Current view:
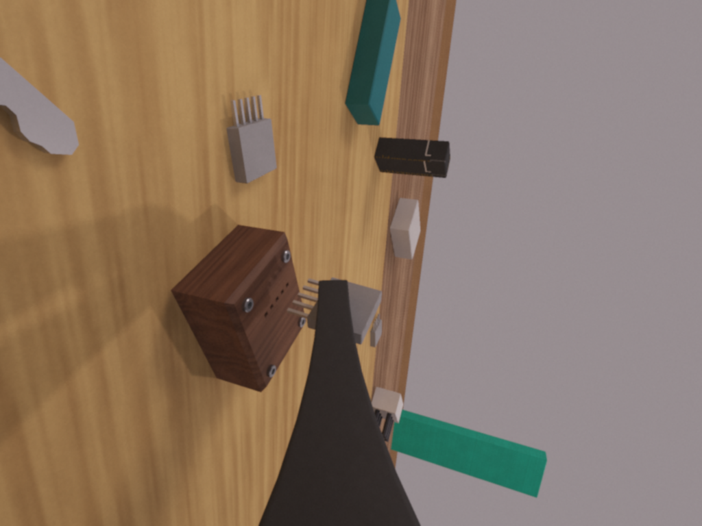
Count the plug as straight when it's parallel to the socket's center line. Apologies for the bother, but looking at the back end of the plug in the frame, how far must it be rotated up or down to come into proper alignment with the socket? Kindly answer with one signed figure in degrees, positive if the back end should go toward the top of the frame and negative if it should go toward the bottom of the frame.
+4°
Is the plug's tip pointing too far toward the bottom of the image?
No
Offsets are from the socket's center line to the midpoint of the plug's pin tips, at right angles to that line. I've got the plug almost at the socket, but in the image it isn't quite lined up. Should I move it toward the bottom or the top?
bottom
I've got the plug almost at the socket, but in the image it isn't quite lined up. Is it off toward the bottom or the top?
top
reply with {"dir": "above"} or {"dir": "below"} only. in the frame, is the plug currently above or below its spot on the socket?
{"dir": "above"}
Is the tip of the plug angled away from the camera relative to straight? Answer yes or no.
no
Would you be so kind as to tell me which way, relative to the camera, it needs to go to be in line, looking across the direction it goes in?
Away from the camera
